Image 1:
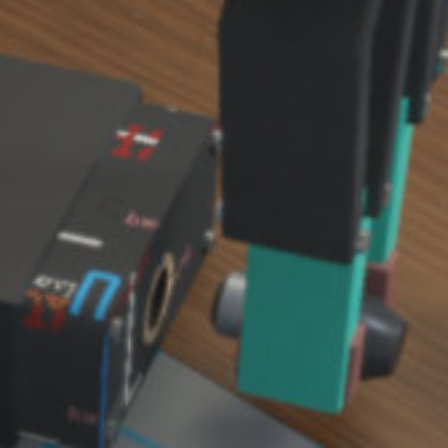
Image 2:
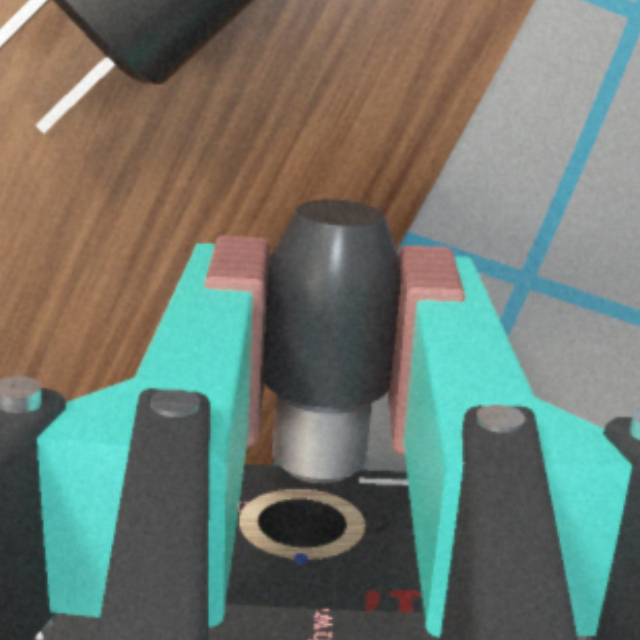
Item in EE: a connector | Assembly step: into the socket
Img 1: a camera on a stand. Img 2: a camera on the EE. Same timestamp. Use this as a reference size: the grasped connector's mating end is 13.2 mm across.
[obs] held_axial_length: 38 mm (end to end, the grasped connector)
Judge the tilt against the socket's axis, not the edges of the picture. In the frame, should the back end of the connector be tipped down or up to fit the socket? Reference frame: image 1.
up
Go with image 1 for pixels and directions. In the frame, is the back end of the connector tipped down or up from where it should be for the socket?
down
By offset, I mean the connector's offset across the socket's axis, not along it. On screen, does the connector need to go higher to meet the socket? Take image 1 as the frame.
No
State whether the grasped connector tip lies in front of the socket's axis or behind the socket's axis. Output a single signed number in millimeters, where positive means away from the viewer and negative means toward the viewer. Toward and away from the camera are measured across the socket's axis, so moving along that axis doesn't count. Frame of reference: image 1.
-4
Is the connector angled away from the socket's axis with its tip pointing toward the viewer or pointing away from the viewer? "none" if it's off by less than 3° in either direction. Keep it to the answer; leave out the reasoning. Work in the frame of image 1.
none
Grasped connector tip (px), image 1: x=217, y=300
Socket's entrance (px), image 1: x=158, y=298
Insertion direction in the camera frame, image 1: [-0.94, -0.26, 0.23]
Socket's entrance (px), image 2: x=302, y=522
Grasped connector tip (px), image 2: x=318, y=466
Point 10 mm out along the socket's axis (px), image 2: x=305, y=466
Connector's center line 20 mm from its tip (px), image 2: x=329, y=338
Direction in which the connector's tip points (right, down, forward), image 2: [-0.08, 0.97, 0.22]
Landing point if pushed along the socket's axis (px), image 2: x=313, y=540
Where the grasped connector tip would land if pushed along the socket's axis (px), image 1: x=156, y=286
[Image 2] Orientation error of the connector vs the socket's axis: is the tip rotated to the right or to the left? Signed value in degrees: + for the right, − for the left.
-1.3
